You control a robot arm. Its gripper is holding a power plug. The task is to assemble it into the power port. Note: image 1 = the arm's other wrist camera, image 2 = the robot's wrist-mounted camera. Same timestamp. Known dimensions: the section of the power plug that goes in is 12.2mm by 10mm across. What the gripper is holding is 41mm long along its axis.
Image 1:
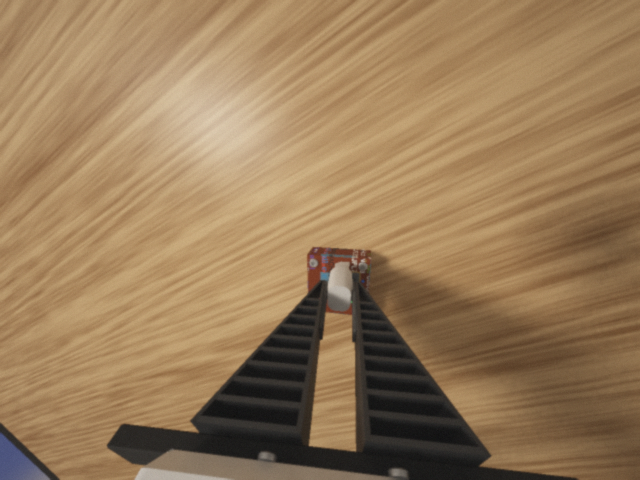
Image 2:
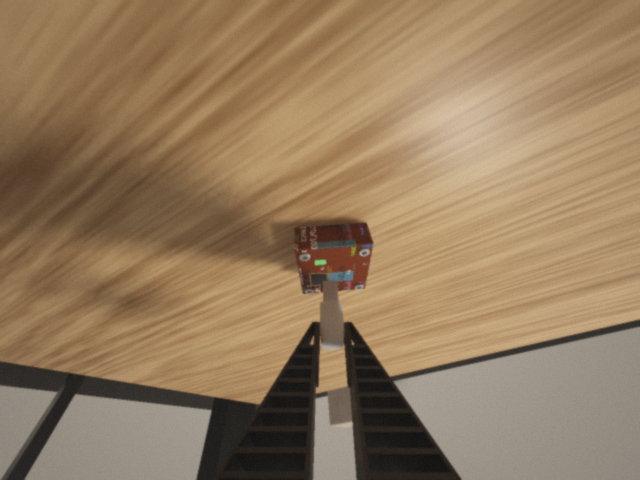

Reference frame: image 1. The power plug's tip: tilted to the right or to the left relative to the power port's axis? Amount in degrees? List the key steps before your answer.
Tip at [341, 269]
30 mm back along its center line: [339, 289]
If it were straight, that would be at [336, 289]
The difference has a component of 3.1 px to the right
At about 1.67 px/mm, that's 3.1 / 1.67 = 1.9 mm
Its tail end leans asin(1.9 / 30) = 4° that way, so its tip points to the left
Answer: 4 deg left

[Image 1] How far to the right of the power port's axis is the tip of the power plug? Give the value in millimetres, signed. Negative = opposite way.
-8.6

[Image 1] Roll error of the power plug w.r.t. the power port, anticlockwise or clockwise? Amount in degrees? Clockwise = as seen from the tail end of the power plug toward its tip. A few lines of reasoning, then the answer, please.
Across its tip, its midline runs from [335, 268] to [348, 269]
Matched to the power port, that would run from [335, 269] to [348, 269]
So it's rolled about 1° clockwise
Answer: 1 deg clockwise

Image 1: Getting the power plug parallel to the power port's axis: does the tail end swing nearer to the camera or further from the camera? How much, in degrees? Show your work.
If it were straight, the power plug would be seen about 25° from end-on
It's seen about 24° from end-on
Its tail end leans 25 - 24 = 1° nearer to the camera, so its tip points further from the camera
Answer: 1 deg further

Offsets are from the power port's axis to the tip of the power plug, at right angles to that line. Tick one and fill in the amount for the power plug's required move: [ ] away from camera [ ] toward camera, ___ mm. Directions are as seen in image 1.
Away from camera, 7.2 mm

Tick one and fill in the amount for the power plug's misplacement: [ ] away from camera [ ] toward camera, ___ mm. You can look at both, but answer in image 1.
Toward camera, 7.2 mm

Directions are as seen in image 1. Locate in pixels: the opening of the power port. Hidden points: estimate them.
[351, 280]

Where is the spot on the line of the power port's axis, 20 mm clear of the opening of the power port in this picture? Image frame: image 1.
[349, 294]

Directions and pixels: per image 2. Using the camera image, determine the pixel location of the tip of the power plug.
[330, 285]

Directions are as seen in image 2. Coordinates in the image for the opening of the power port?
[318, 279]

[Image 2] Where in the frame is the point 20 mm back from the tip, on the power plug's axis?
[331, 312]

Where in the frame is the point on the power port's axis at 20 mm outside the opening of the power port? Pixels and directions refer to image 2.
[321, 305]

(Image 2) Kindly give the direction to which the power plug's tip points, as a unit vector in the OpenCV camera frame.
[-0.02, -0.72, 0.69]

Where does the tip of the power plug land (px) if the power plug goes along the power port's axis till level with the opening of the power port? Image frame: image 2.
[329, 285]

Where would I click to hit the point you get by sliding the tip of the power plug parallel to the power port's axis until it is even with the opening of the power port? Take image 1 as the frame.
[342, 269]
